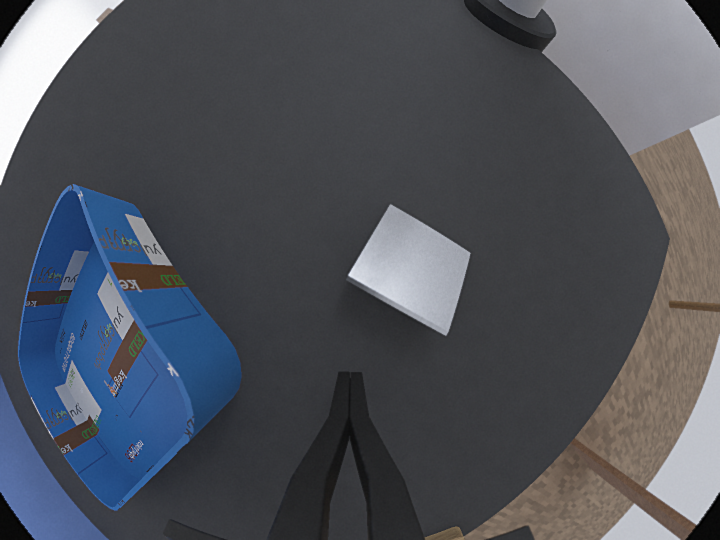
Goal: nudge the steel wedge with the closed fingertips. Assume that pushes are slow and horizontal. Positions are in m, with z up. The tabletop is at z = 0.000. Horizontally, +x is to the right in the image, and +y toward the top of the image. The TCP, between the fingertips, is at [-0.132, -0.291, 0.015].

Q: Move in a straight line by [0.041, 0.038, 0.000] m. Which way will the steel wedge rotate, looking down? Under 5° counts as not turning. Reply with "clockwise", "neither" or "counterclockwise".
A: counterclockwise
